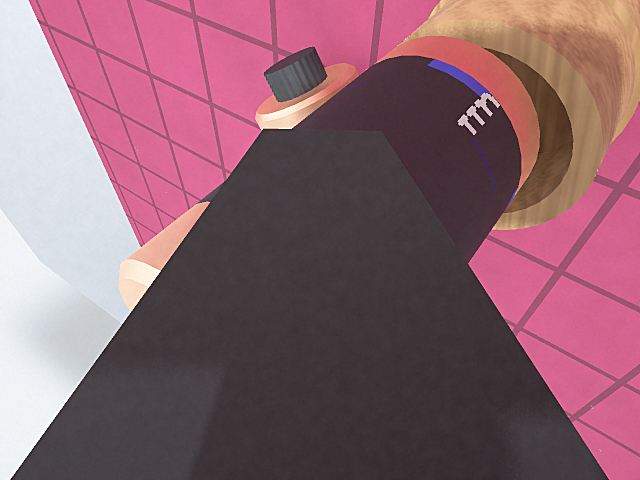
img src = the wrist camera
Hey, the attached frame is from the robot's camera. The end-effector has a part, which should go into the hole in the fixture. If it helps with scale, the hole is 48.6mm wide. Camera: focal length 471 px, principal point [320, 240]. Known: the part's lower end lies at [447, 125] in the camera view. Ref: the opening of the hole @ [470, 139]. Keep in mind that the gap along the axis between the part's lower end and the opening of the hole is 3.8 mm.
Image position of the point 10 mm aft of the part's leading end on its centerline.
[428, 145]

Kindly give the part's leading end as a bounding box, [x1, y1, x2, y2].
[376, 41, 533, 194]

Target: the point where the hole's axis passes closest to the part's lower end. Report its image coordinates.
[464, 147]

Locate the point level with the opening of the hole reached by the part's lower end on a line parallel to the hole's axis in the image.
[454, 117]

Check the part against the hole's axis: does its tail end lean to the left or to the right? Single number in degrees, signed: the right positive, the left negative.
-2

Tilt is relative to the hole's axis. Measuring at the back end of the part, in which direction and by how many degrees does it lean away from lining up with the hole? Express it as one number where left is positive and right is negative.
+2°

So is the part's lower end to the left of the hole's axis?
Yes

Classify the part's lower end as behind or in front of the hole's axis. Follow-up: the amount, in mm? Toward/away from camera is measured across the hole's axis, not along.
2.2 mm in front
